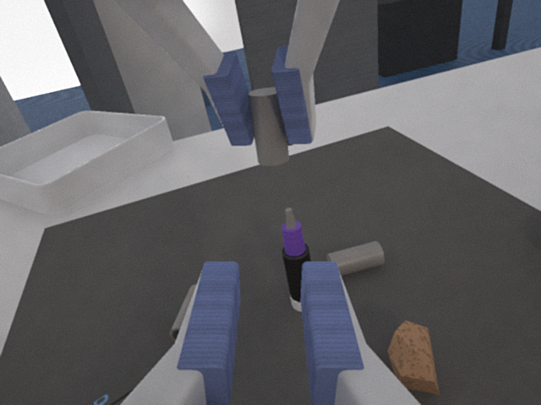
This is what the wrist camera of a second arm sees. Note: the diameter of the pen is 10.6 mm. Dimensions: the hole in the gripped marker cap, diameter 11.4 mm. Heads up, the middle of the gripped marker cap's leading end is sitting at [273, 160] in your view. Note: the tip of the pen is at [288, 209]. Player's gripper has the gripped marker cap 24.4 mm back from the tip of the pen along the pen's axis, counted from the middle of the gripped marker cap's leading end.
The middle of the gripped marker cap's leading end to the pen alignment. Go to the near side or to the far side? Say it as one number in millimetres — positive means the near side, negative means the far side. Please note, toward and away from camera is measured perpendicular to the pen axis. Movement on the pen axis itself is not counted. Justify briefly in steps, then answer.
Lower end at [273, 160], pen at [288, 209]
Gap along the axis ≈ 24.4 mm
Pushed straight on, it lands at [281, 204]
Its miss has a component of 6.5 px to the far side
Scale that way ≈ 1.14 px/mm
Offset = 6.5 / 1.14 = 5.7 mm
Final answer: 5.7
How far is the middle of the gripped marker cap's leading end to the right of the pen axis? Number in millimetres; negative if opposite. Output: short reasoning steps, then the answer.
Lower end at [273, 160], pen at [288, 209]
Gap along the axis ≈ 24.4 mm
Pushed straight on, it lands at [281, 204]
Its miss has a component of 6.1 px left
Scale that way ≈ 2.07 px/mm
Offset = 6.1 / 2.07 = 2.9 mm
Final answer: -2.9
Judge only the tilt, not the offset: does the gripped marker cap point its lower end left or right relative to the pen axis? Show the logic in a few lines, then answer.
Lower end at [273, 160]
30 mm back along its center line: [265, 94]
If it were straight, that would be at [261, 96]
The difference has a component of 3.9 px right
At about 2.41 px/mm, that's 3.9 / 2.41 = 1.6 mm
Its top leans asin(1.6 / 30) = 3° that way, so its lower end points left
Final answer: Left
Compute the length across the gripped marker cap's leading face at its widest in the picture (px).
31
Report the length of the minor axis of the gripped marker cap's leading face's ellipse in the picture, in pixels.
12
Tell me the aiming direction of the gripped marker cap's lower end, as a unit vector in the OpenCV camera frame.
[0.11, 0.87, 0.48]
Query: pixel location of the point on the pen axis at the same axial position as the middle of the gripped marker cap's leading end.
[281, 164]
